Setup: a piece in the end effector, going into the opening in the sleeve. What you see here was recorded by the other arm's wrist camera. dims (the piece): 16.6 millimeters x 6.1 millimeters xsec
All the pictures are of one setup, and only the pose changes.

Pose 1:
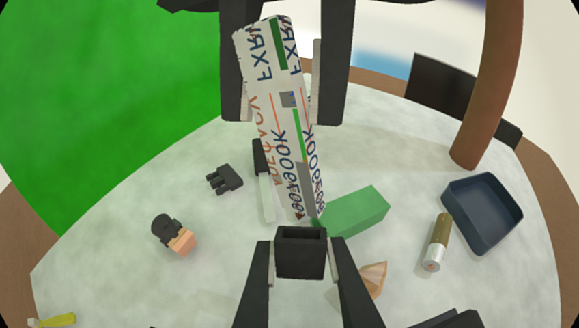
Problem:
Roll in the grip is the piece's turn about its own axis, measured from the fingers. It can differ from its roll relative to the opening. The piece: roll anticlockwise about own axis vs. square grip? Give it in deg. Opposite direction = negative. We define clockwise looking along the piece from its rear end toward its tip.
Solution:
-19
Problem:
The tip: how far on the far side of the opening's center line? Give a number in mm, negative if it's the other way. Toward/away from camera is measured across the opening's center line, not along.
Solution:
-11
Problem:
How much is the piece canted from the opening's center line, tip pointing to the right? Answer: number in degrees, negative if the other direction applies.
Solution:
10
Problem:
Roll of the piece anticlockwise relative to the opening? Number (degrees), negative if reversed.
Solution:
-29
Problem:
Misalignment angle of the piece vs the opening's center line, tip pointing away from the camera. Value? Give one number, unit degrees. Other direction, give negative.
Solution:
16
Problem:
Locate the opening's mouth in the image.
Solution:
x=301, y=233

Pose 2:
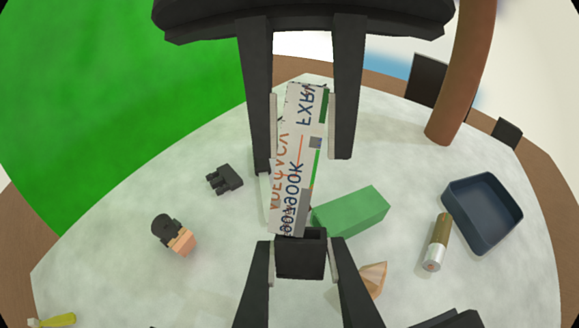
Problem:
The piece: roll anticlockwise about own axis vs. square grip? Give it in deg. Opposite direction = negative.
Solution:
2
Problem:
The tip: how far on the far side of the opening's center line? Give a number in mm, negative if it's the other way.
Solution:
-2
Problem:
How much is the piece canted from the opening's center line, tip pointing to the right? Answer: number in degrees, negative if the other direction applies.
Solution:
-9
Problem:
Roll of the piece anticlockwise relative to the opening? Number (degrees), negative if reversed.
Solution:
2
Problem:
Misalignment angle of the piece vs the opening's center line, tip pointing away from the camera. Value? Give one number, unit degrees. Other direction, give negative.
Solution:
-1
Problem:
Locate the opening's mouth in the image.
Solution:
x=301, y=233

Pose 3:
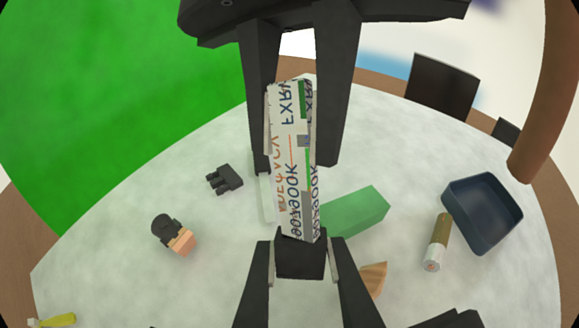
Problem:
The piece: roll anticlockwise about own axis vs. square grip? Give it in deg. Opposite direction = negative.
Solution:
0
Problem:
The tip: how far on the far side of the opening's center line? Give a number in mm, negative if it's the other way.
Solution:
-5
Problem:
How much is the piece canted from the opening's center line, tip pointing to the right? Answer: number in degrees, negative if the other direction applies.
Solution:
4
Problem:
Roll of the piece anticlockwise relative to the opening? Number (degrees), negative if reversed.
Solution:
-28
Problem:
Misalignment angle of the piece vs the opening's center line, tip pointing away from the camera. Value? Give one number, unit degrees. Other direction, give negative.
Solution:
0
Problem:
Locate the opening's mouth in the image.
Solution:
x=301, y=233

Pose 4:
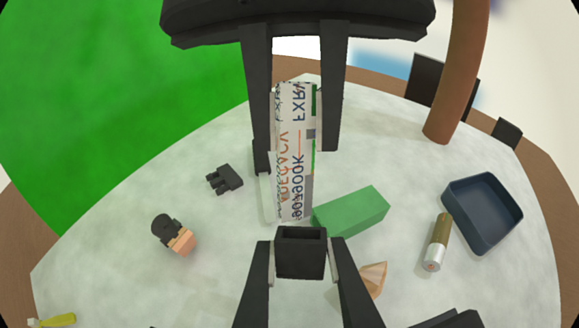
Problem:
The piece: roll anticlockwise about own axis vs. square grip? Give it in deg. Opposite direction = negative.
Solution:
27
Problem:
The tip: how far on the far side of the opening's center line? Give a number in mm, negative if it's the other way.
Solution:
11
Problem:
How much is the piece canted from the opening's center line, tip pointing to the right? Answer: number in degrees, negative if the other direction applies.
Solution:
-1
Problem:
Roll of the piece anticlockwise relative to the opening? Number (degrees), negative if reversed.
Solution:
28
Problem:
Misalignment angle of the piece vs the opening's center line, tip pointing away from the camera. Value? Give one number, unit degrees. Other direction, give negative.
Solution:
6
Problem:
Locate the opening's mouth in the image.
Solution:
x=301, y=233

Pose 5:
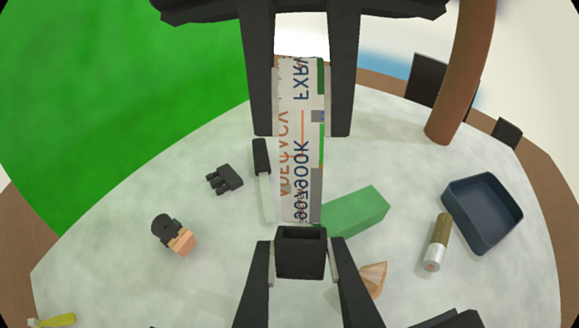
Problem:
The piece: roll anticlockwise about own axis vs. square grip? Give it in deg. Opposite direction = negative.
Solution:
-1
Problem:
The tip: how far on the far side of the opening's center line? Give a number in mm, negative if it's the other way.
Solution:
-5
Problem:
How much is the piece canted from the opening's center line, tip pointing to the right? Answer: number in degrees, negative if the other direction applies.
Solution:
0
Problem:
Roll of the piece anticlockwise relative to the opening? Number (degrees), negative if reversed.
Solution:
-1
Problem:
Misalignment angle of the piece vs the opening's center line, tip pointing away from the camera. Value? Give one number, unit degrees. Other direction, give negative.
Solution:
0
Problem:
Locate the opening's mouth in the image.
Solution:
x=301, y=233

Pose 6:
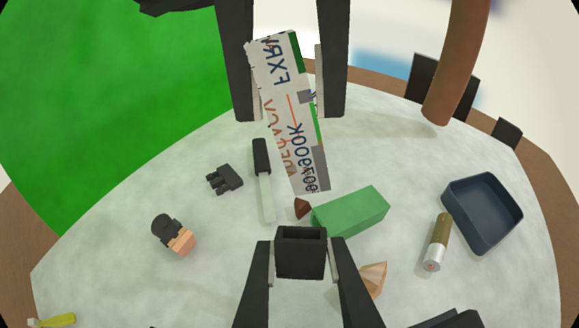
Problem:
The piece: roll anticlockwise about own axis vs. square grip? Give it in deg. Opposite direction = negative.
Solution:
2
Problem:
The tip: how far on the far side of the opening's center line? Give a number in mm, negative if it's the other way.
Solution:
5
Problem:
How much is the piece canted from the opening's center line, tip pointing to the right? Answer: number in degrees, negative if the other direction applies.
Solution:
12
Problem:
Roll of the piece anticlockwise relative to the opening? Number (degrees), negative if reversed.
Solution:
1
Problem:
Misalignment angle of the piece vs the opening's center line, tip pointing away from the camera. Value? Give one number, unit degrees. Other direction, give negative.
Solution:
22
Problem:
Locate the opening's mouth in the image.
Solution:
x=301, y=233
